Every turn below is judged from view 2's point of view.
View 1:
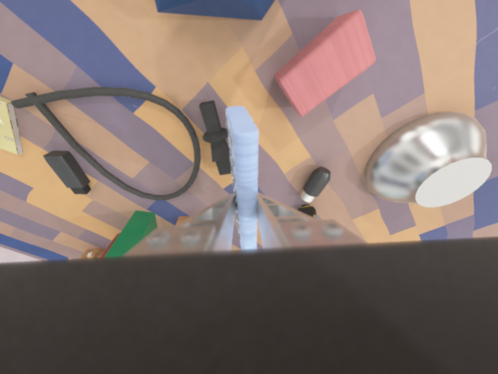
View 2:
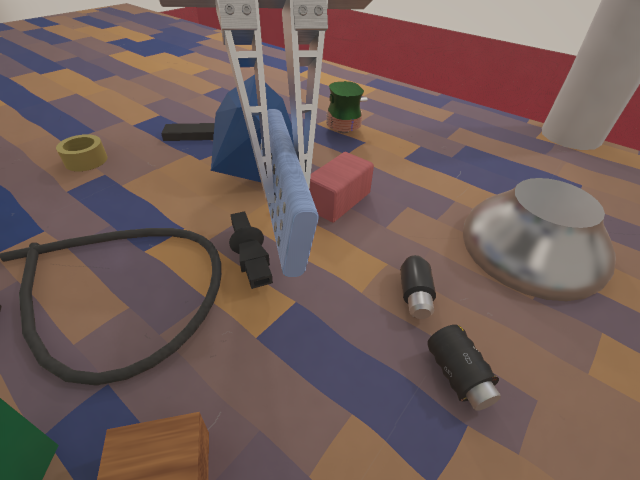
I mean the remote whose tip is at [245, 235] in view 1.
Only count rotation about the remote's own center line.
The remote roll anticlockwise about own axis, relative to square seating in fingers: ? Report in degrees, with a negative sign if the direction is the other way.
-8
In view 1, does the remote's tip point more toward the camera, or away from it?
away
